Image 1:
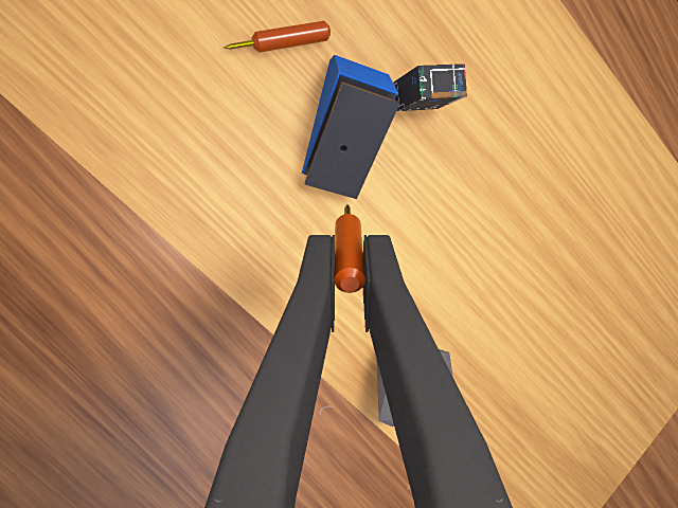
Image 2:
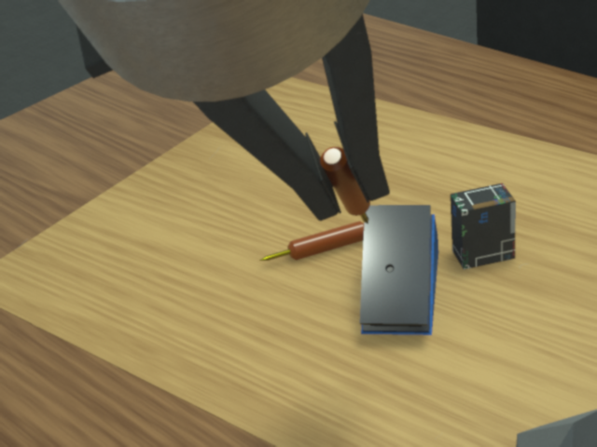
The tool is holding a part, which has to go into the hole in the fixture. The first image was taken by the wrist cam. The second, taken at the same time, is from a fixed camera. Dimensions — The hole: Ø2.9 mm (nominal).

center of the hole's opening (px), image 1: (343, 148)
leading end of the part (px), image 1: (347, 204)
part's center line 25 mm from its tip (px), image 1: (348, 234)
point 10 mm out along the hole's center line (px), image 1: (345, 158)
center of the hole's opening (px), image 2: (389, 268)
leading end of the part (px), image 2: (367, 223)
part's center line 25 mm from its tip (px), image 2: (353, 195)
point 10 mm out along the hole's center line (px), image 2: (387, 260)
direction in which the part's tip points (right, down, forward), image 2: [0.28, 0.42, 0.86]
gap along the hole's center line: 53 mm
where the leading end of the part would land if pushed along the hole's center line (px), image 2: (381, 268)
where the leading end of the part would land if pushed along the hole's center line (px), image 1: (336, 147)
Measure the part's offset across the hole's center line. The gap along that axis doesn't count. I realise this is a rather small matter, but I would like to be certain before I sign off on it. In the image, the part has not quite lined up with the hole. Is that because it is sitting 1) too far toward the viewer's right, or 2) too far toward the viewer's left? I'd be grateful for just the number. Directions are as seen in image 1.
2
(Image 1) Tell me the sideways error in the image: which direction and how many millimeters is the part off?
Left, 3 mm
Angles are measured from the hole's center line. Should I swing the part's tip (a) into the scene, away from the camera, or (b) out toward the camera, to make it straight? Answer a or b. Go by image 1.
b
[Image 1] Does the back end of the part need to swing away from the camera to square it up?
Yes
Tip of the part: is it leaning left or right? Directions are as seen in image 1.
Right.
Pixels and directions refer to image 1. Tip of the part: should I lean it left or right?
Left.
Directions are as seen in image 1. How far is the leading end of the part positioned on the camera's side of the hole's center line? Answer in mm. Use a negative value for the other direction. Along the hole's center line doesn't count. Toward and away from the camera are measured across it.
1
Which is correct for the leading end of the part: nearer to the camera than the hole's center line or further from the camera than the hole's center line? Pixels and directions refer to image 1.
nearer
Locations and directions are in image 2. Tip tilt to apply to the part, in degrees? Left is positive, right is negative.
+5.1°
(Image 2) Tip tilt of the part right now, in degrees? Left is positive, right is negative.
-5.1°
